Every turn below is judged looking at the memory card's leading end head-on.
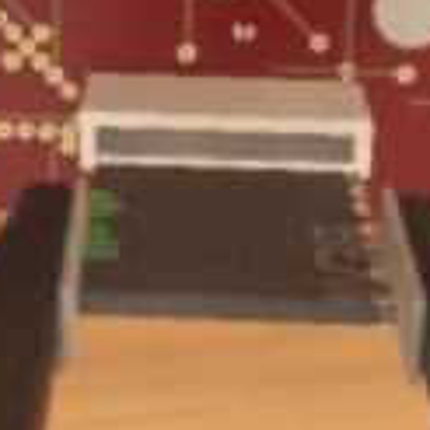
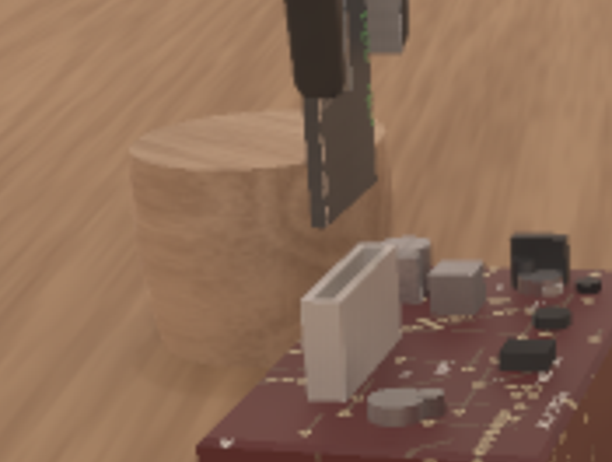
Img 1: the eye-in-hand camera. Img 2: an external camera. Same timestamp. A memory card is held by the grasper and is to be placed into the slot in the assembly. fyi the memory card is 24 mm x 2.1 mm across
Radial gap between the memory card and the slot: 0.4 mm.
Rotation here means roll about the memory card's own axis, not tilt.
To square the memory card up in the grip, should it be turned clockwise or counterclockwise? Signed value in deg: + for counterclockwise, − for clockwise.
0.0
